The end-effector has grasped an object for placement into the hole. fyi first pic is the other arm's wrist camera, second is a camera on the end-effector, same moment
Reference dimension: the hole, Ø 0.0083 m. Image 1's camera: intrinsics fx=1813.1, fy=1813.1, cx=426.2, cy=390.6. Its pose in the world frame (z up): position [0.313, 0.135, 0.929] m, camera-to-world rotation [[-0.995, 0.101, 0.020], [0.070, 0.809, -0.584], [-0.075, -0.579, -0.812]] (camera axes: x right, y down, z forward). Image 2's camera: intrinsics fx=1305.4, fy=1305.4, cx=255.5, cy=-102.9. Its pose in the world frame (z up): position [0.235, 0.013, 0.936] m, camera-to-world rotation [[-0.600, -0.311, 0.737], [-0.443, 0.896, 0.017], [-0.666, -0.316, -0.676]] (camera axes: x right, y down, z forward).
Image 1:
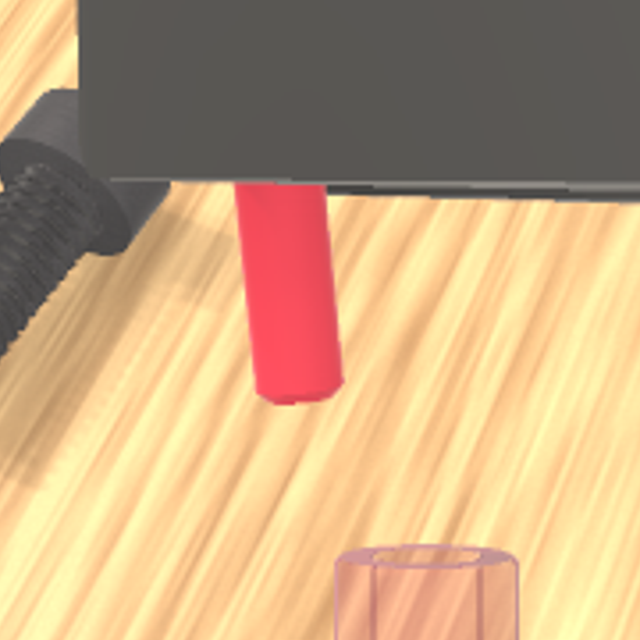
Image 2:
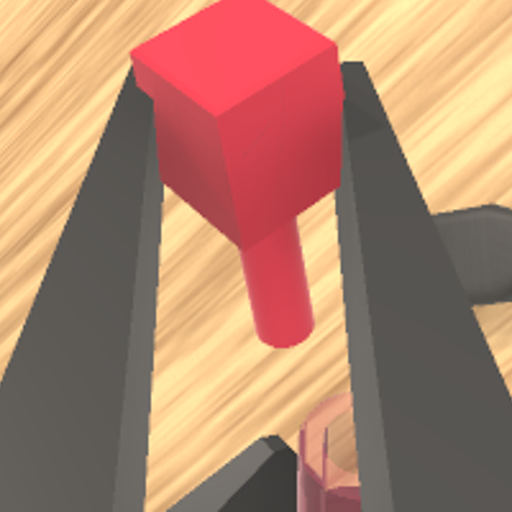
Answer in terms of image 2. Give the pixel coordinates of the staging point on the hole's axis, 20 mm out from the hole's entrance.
[367, 316]

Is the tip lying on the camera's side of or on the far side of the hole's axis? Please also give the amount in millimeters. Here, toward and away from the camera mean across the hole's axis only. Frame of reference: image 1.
3.0 mm to the camera's side

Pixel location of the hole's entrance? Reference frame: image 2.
[360, 441]

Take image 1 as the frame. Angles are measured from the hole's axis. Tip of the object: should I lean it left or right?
Left.

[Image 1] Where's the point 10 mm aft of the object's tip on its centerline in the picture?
[287, 263]

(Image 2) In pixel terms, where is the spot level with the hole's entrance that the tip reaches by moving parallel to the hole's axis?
[285, 402]

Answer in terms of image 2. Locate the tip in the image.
[285, 329]

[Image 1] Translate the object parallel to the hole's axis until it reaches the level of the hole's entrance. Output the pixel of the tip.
[301, 562]

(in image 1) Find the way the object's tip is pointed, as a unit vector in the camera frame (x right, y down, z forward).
[0.09, 0.98, 0.16]

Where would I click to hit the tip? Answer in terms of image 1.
[301, 398]

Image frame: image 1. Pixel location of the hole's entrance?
[426, 556]

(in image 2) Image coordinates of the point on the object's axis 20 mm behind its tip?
[259, 194]

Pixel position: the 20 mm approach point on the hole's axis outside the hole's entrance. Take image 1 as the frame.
[426, 291]

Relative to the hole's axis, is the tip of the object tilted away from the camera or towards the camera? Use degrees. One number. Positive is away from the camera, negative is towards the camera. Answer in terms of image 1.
6

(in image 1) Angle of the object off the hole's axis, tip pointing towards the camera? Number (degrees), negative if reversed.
-6
